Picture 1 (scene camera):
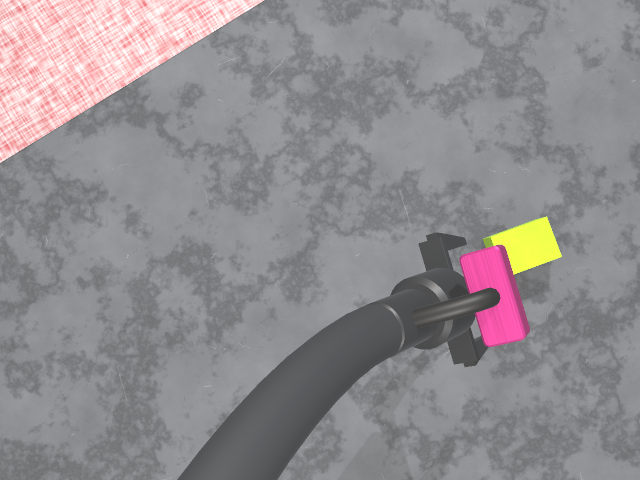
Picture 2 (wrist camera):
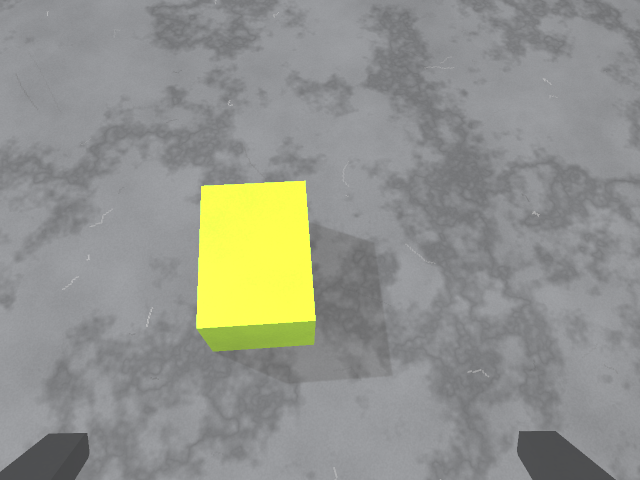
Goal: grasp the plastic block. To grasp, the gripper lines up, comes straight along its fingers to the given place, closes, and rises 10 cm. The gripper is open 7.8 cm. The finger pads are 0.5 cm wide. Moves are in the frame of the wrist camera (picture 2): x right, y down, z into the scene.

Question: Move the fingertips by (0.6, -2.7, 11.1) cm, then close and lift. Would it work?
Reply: No.
